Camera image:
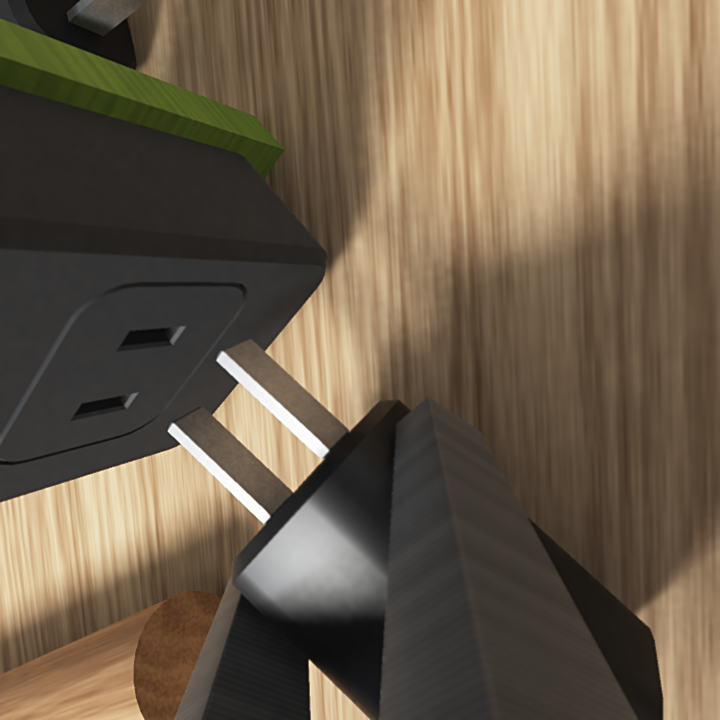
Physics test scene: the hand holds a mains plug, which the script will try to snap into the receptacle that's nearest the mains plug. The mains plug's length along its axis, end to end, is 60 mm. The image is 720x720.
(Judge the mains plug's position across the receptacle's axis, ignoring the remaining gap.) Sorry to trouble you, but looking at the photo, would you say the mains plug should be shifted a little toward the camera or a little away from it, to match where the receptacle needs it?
toward

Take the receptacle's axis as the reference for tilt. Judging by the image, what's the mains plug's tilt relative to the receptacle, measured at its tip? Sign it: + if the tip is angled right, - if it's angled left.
-10.6°

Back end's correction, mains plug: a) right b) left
b

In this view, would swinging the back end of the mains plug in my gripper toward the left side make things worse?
No

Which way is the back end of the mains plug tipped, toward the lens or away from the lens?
Away from the lens

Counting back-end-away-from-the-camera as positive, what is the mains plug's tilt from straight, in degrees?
6.9 degrees

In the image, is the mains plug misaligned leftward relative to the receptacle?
No

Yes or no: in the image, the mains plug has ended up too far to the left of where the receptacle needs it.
No

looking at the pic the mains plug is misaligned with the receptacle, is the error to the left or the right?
to the right
